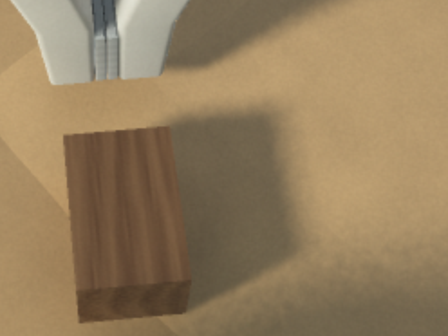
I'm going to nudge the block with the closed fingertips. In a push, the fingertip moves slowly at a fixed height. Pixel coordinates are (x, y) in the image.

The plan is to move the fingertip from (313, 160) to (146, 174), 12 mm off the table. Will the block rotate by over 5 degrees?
Yes.
